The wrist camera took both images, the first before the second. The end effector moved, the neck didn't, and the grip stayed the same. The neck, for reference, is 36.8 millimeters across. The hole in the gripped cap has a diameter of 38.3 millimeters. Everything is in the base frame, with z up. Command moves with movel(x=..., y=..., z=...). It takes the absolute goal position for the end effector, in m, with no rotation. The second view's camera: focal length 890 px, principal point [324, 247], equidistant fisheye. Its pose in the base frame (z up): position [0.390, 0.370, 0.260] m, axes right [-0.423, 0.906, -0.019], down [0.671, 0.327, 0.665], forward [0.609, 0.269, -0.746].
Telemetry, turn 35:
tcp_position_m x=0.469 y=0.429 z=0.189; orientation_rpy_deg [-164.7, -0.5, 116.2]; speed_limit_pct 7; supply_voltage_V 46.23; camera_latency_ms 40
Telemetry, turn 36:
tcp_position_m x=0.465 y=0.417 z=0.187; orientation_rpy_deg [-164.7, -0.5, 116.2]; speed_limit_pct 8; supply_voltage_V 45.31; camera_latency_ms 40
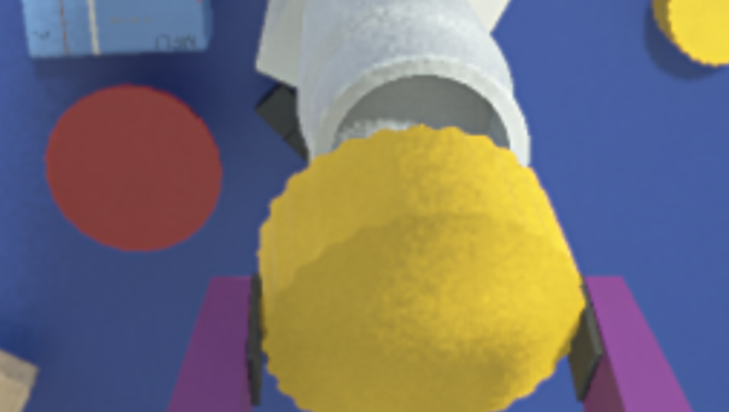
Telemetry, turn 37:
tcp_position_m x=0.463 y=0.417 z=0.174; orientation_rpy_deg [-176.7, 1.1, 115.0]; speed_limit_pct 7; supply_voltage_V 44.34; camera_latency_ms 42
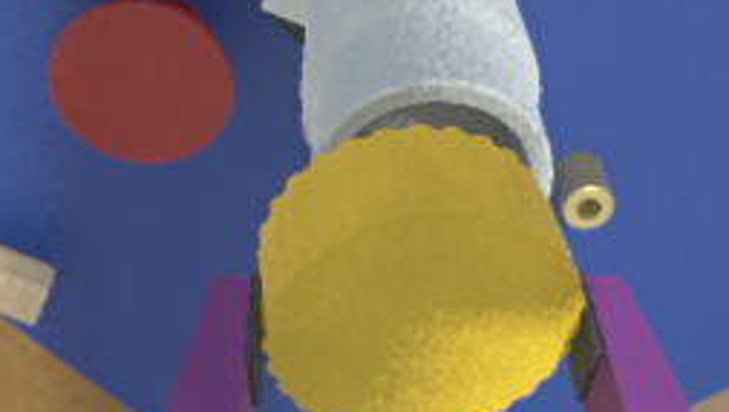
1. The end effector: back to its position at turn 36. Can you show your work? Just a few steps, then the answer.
Now at x=0.463 y=0.417 z=0.174
Move by x=0.002 y=0.000 z=0.013
x: 0.463 + 0.002 = 0.465
y: 0.417 + 0.000 = 0.417
z: 0.174 + 0.013 = 0.187
Answer: movel(x=0.465, y=0.417, z=0.187)

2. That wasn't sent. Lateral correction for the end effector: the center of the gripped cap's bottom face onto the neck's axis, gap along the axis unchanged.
movel(x=0.458, y=0.419, z=0.174)

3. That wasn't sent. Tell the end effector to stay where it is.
movel(x=0.463, y=0.417, z=0.174)
